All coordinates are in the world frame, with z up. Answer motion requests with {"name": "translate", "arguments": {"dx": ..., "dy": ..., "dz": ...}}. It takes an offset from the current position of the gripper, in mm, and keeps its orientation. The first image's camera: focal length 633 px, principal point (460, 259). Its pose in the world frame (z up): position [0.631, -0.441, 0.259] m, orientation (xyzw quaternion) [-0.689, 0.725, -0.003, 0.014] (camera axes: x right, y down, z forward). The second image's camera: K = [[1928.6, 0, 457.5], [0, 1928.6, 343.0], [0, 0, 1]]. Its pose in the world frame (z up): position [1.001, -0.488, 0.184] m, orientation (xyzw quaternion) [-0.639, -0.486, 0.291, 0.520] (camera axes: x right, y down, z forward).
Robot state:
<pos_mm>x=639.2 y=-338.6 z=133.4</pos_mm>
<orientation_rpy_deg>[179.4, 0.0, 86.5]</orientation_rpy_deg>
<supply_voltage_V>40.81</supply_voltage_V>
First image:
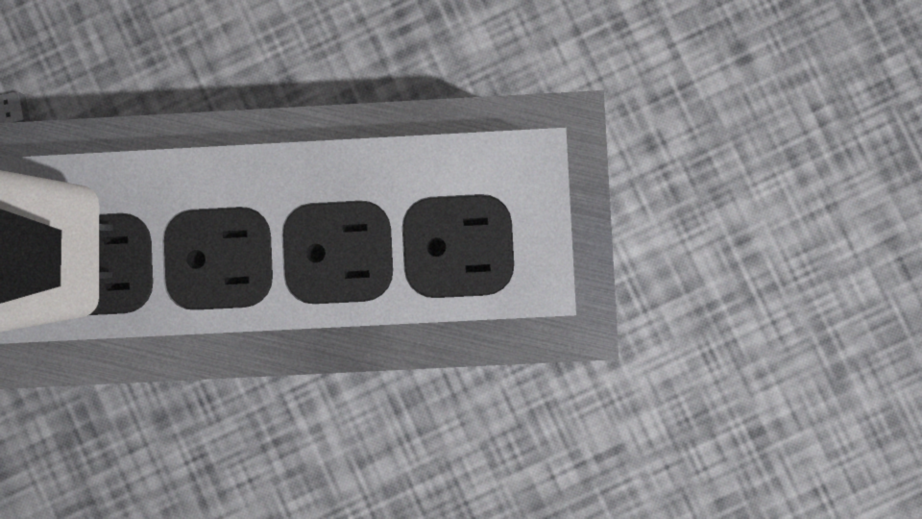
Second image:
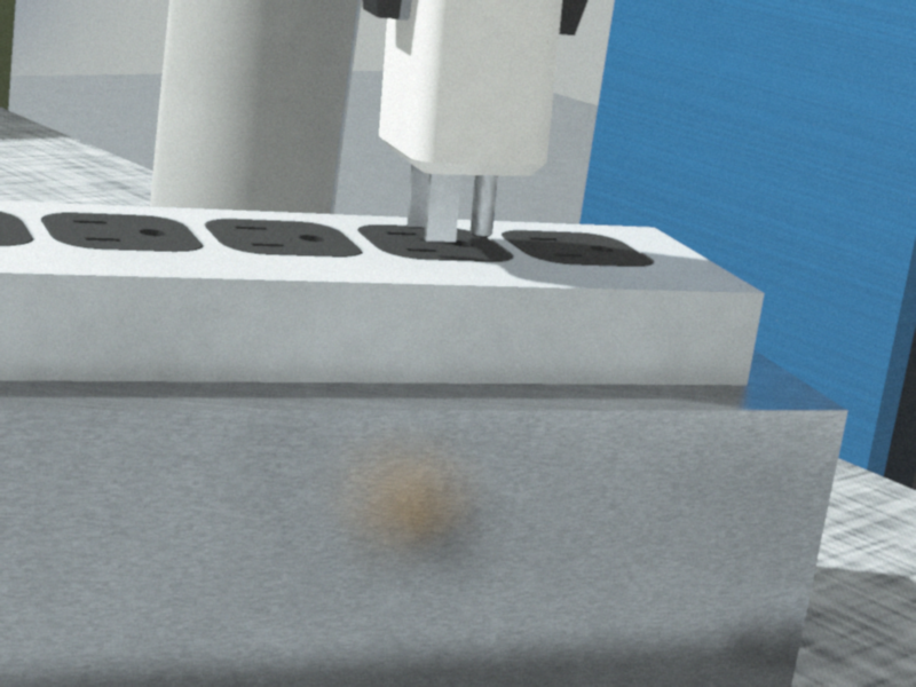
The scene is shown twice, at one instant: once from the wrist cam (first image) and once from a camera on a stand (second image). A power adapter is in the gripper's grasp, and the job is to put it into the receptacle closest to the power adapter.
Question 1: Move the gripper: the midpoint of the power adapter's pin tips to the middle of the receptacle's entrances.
{"name": "translate", "arguments": {"dx": -3.7, "dy": -2.5, "dz": -2.8}}
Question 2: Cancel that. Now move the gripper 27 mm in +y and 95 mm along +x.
{"name": "translate", "arguments": {"dx": 95.0, "dy": 27.0, "dz": 0.0}}
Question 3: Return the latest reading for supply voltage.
40.81 V
